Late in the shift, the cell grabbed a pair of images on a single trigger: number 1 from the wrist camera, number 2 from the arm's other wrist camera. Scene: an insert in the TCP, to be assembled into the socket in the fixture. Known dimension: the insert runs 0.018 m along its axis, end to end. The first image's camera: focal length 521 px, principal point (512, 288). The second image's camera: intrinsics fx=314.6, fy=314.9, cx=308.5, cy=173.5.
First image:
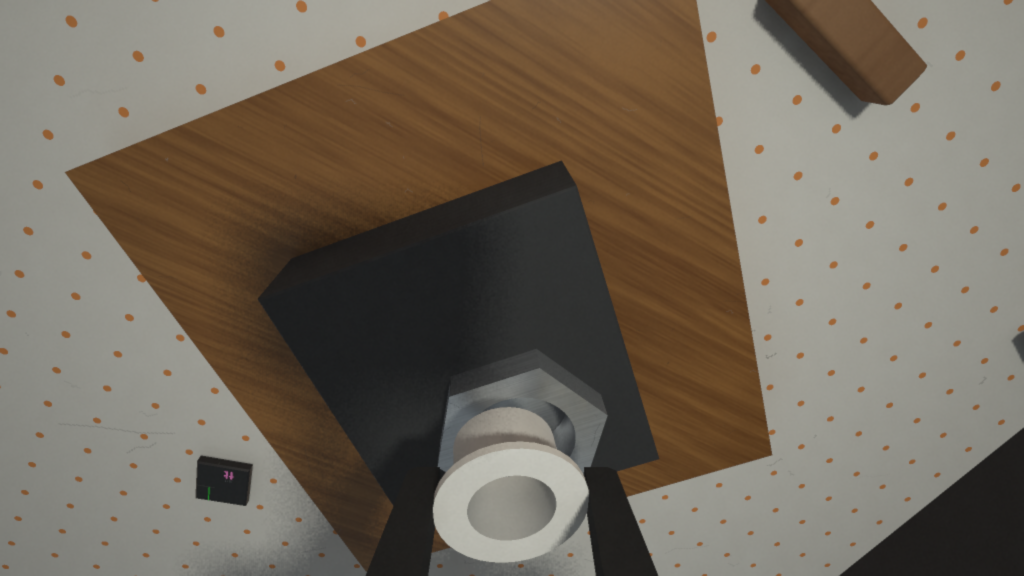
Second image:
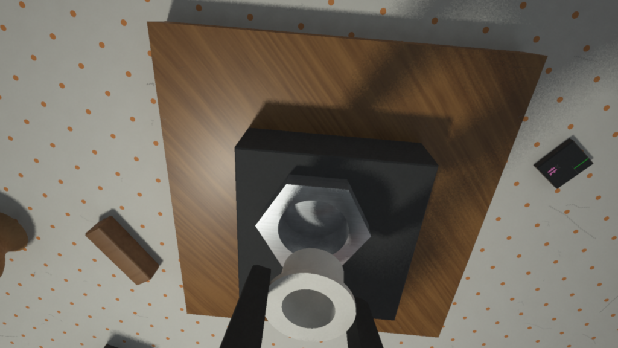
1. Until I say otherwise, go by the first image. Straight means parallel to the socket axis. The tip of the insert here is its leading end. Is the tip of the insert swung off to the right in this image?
No.
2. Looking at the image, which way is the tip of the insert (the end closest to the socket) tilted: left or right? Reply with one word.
left
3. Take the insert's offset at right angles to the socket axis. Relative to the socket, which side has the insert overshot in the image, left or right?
Left
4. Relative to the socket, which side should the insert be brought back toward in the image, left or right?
Right
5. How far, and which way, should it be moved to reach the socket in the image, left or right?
4.4 mm right
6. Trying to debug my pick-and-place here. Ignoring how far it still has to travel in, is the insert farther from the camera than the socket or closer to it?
Closer
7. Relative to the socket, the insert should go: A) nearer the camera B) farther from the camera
B
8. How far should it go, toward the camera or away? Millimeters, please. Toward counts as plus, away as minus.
-10.1 mm
